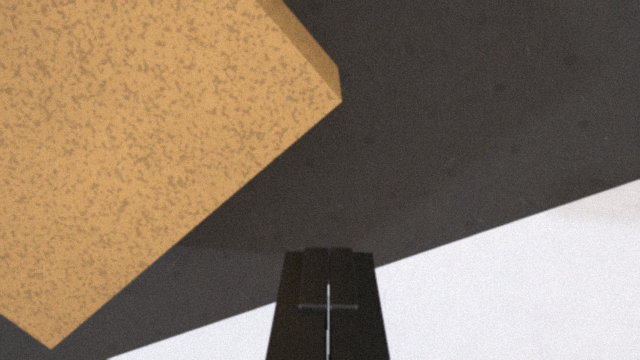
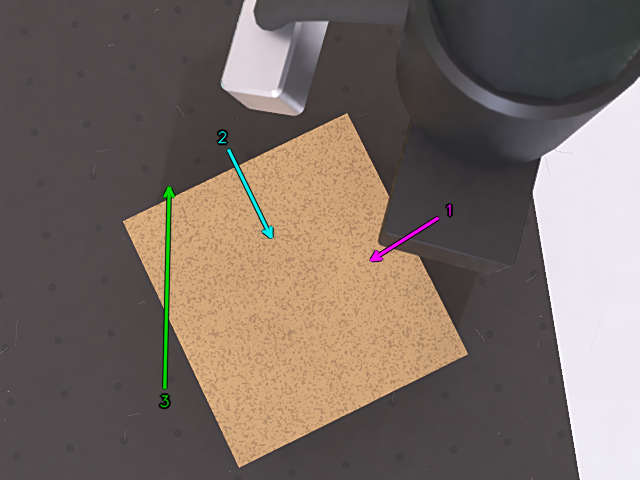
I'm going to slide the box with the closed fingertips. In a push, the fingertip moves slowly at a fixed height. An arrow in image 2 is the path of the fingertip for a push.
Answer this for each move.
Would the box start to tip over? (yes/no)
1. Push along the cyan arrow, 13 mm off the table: no
